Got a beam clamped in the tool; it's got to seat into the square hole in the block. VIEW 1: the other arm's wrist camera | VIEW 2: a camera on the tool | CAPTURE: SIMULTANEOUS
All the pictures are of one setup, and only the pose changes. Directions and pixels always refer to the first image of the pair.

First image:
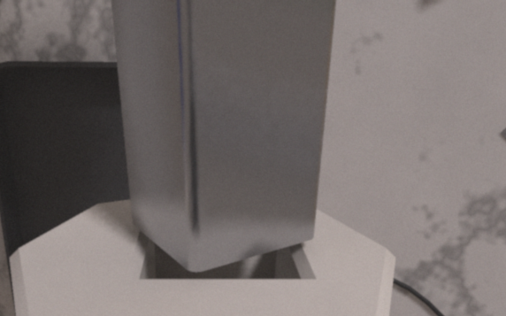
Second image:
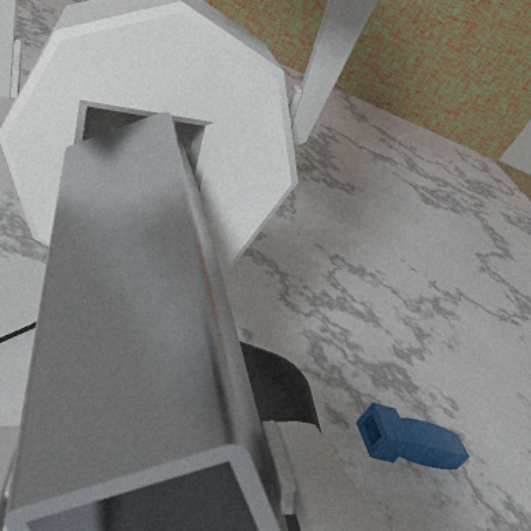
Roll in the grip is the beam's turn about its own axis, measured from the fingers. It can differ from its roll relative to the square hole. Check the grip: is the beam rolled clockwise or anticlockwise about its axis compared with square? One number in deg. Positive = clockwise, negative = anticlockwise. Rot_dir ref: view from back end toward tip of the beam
-19
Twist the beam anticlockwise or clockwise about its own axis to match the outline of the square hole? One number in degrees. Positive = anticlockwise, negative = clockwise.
-30
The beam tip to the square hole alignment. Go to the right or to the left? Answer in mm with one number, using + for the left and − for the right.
0
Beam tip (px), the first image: (219, 229)
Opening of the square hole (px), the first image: (218, 240)
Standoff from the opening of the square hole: 2 mm

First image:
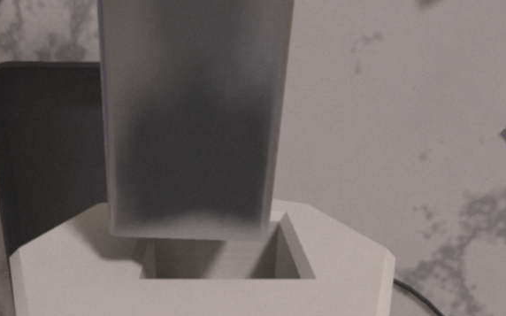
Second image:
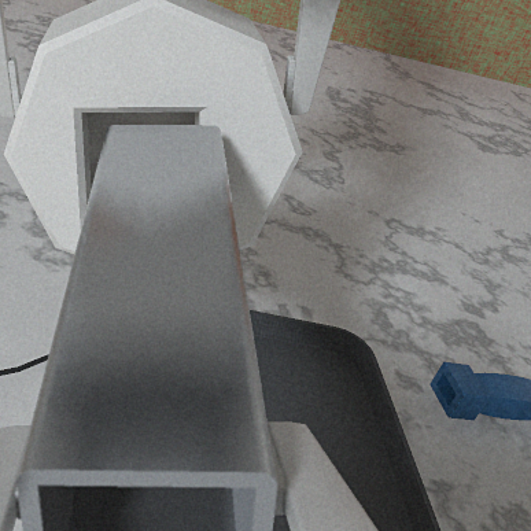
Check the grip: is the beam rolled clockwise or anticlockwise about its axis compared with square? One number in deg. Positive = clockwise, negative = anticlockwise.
0
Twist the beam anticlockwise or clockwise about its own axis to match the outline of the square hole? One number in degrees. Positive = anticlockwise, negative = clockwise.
0
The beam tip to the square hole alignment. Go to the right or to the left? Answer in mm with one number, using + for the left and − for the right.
-6
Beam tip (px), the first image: (190, 210)
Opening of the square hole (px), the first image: (218, 240)
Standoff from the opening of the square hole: 7 mm

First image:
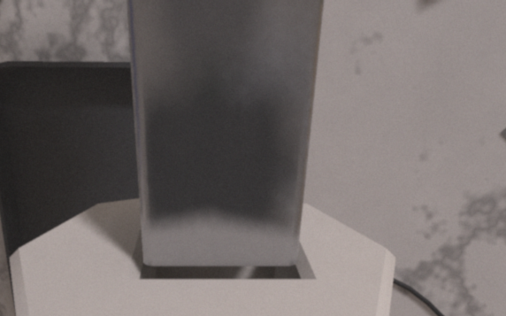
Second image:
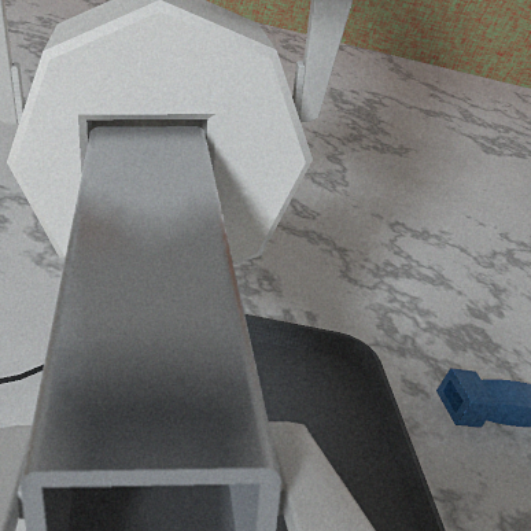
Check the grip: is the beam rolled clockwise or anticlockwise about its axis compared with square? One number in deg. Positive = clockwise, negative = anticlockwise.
0
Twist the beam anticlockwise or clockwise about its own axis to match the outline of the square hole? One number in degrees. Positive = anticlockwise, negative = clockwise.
0
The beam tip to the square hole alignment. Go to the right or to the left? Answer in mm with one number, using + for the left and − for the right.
0
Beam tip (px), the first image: (218, 234)
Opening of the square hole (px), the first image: (218, 240)
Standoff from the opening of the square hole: 1 mm

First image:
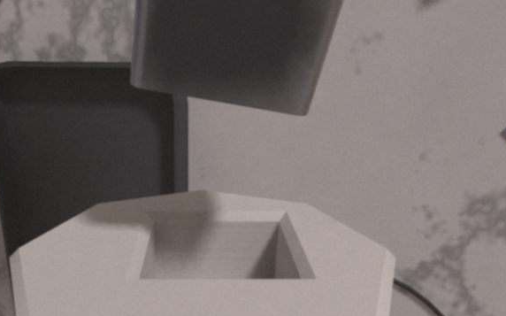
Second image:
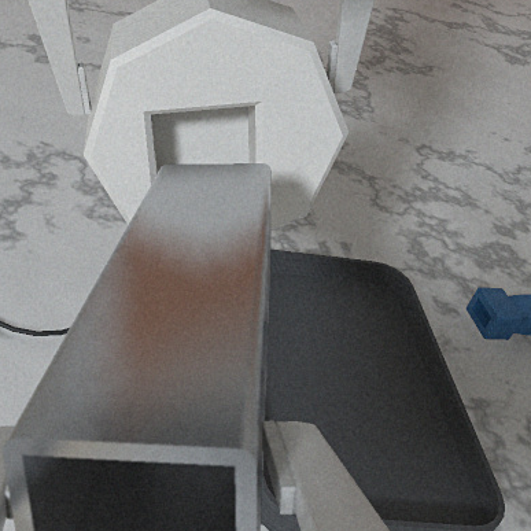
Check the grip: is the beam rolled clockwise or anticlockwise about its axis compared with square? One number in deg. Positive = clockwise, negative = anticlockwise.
-3
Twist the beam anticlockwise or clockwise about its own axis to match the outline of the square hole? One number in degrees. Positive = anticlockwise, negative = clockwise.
1
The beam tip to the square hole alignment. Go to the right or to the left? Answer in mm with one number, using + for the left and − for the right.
0
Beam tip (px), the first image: (220, 72)
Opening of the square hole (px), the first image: (218, 240)
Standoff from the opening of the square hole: 34 mm

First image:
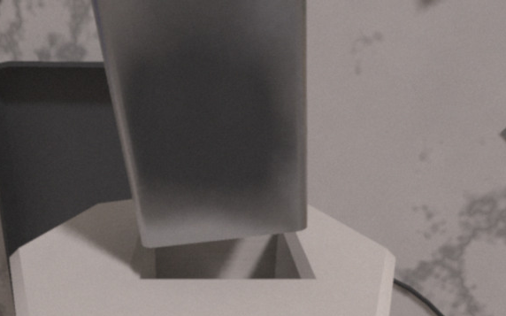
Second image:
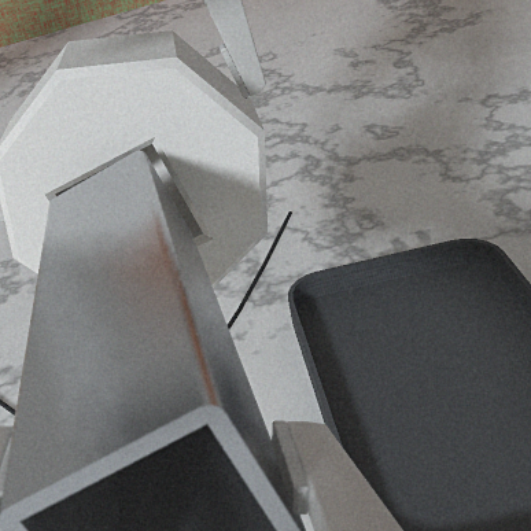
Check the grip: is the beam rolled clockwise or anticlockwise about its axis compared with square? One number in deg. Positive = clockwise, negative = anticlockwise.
-29
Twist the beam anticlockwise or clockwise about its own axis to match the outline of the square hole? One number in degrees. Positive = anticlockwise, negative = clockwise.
-1
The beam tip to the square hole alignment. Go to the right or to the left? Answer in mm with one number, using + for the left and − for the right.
0
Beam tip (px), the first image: (220, 204)
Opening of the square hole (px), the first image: (218, 240)
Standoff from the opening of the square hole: 10 mm

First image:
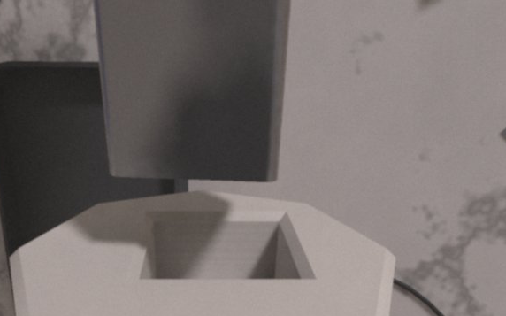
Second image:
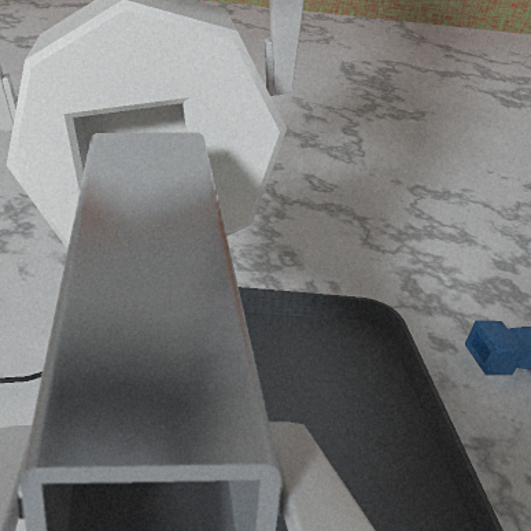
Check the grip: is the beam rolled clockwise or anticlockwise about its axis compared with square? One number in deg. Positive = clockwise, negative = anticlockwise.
0
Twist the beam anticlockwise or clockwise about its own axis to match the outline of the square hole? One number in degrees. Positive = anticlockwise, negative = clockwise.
7
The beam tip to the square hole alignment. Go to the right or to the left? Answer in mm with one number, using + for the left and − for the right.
-4
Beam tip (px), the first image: (201, 156)
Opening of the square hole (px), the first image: (218, 240)
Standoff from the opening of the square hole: 19 mm
